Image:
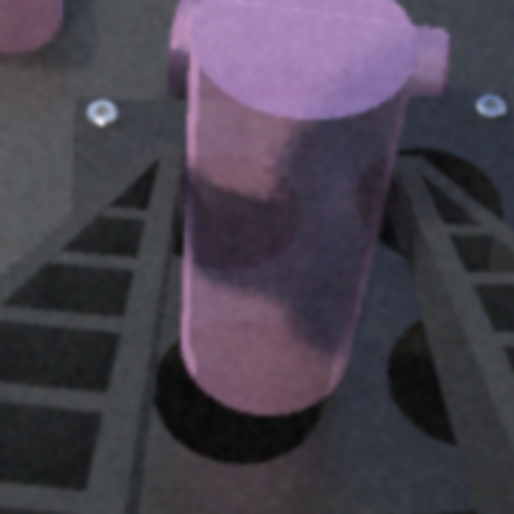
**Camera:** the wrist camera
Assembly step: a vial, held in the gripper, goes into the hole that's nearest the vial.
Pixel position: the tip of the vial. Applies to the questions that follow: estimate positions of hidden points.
[265, 345]
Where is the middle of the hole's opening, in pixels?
[239, 390]
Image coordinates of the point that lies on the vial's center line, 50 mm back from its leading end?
[290, 152]
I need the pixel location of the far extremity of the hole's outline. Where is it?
[247, 320]
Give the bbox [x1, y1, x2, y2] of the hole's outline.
[153, 320, 325, 464]
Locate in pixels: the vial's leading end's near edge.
[258, 409]
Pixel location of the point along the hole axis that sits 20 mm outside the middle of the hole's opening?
[245, 328]
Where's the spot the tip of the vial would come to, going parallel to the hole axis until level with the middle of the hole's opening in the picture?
[263, 365]
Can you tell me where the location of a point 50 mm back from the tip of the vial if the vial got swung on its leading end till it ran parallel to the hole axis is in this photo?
[290, 152]
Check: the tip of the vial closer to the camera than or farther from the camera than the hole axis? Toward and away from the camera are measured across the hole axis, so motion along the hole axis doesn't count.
Farther
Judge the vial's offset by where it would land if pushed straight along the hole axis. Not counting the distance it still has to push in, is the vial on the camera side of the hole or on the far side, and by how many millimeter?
On the far side, 5.4 mm.
